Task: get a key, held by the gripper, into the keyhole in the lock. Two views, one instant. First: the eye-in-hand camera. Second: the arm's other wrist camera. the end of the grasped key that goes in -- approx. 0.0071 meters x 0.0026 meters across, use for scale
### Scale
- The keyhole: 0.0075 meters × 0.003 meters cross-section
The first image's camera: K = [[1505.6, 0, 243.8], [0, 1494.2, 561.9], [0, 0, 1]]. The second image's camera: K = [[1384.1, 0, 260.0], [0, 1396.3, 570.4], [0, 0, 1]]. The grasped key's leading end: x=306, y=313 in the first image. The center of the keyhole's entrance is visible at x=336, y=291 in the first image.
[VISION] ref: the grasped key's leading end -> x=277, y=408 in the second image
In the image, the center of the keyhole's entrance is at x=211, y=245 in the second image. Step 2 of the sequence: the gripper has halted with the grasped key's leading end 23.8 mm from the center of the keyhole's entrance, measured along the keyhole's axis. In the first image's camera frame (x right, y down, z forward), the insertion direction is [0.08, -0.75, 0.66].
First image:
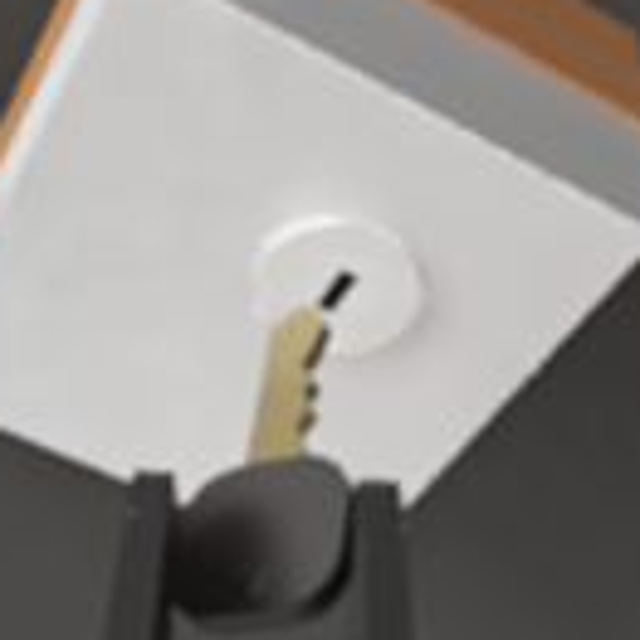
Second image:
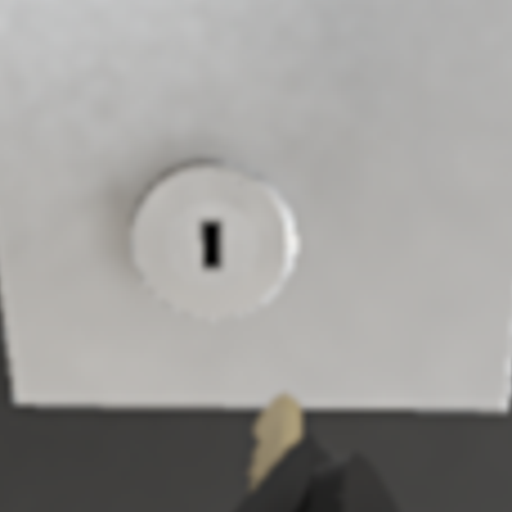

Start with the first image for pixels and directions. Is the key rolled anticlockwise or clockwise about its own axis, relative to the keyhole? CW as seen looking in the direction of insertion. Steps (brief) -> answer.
Across its tip, its midline runs from x=297, y=315 to x=314, y=311
Matched to the keyhole, that would run from x=301, y=318 to x=310, y=308
So it's rolled about 37° clockwise
=> clockwise
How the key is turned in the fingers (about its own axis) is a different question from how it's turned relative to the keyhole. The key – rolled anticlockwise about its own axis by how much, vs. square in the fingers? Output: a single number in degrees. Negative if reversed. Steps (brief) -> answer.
Across its tip, its midline runs from x=297, y=315 to x=314, y=311
Square in the fingers, that would run from x=297, y=312 to x=315, y=314
So it's rolled about 27° anticlockwise
=> +27
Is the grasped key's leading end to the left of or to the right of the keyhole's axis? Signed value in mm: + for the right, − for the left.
-3.6
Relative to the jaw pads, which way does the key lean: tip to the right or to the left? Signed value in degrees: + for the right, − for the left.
+7
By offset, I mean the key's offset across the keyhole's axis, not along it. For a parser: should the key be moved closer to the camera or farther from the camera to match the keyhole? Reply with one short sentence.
It should be moved farther from the camera.
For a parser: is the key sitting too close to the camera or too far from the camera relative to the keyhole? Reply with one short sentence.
It is too close to the camera.
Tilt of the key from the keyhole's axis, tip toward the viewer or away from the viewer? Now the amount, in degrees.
toward, 8°
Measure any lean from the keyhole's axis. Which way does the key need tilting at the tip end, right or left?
Left
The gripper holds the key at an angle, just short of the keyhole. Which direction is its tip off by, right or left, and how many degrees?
Right, 4 degrees
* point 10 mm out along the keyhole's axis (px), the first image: x=333, y=339
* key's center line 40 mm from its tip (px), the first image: x=254, y=594
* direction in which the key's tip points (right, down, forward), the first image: [0.16, -0.82, 0.55]
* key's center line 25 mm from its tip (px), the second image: x=272, y=493
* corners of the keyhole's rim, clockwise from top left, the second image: x=200, y=220, x=221, y=220, x=222, y=269, x=202, y=269
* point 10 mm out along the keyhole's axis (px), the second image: x=206, y=277
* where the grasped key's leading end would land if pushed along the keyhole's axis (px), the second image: x=282, y=322
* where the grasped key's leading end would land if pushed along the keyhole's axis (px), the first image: x=316, y=195
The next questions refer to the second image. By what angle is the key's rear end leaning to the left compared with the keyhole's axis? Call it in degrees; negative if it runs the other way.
+1
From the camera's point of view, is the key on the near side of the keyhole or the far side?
The far side.
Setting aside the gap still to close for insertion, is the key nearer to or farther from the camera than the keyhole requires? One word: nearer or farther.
farther
